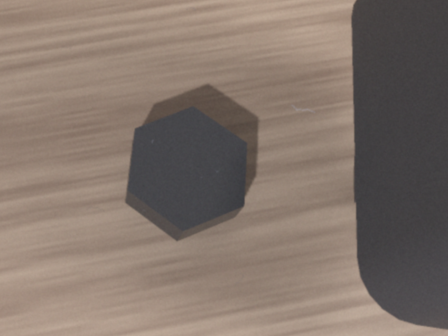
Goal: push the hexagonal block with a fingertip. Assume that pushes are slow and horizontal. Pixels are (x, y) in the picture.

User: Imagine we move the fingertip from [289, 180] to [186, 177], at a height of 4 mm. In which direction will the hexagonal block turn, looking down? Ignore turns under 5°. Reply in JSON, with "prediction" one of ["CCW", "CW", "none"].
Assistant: {"prediction": "none"}
